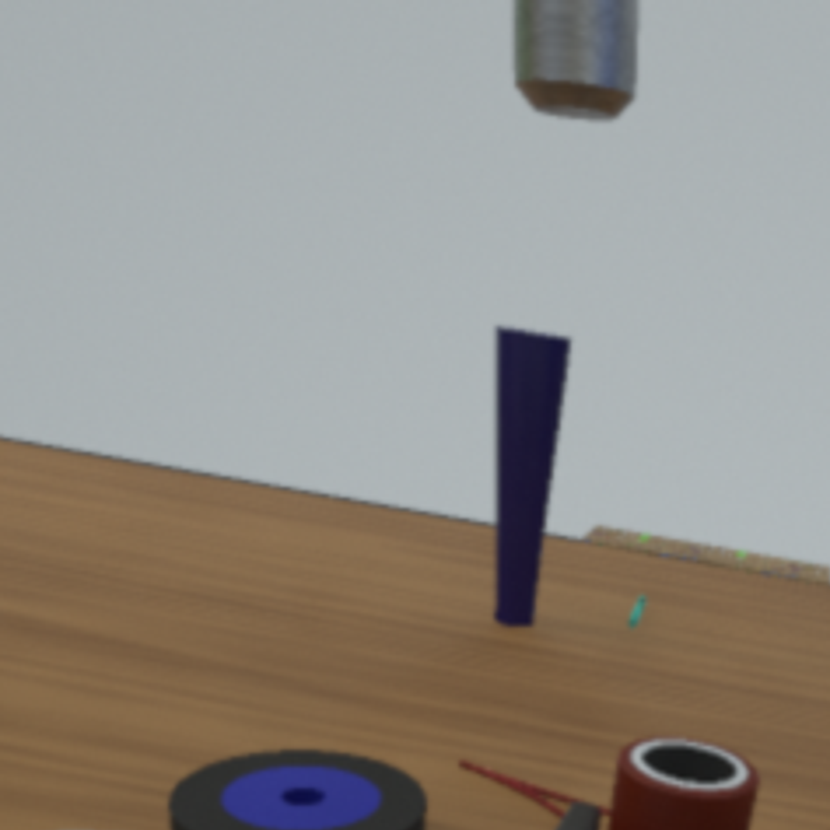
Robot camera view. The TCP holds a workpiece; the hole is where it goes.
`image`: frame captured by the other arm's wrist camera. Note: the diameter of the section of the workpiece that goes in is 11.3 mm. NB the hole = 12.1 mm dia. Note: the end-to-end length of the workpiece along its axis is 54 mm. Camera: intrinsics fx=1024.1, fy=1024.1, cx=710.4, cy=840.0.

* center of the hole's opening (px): x=689, y=763
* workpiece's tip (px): x=575, y=113
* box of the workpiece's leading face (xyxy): [533, 106, 616, 120]
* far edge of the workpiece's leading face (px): x=578, y=119
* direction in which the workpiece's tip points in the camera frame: [-0.08, 0.88, 0.48]
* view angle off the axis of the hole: 68 deg
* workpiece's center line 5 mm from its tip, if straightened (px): x=581, y=49
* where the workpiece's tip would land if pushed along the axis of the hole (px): x=518, y=735
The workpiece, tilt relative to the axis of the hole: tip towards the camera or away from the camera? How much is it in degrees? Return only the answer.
away, 2 deg
